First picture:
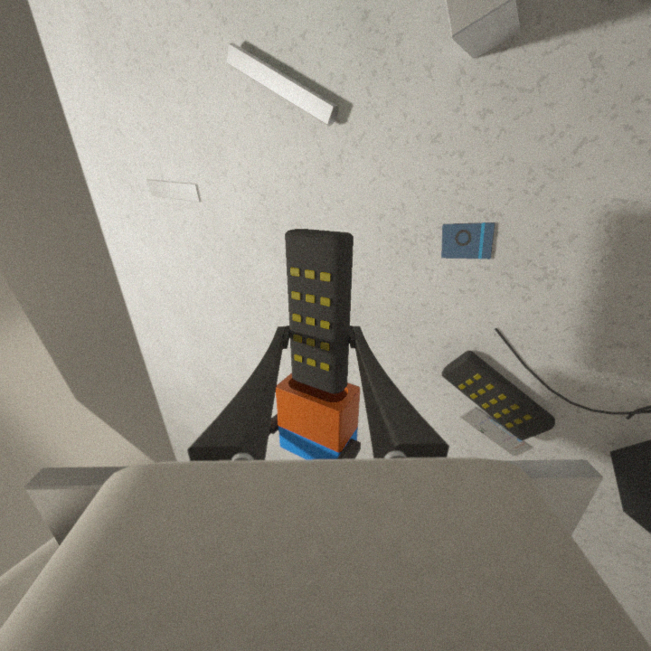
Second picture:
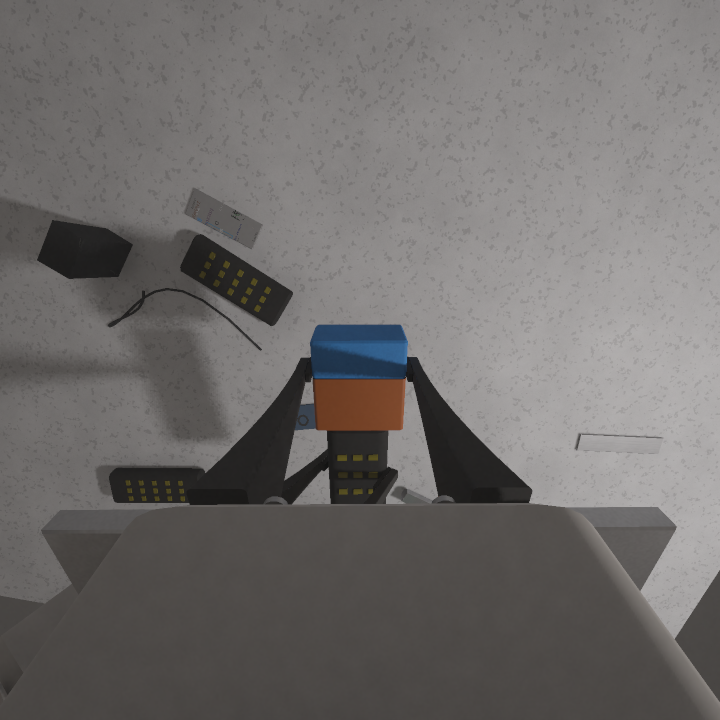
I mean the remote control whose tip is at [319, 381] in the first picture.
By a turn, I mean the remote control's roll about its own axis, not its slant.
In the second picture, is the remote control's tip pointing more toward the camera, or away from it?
toward
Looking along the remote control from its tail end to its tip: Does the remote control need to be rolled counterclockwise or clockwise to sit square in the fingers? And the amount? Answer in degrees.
31 degrees counterclockwise
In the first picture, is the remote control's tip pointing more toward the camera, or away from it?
away
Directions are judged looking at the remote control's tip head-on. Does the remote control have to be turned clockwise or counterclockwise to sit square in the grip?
clockwise
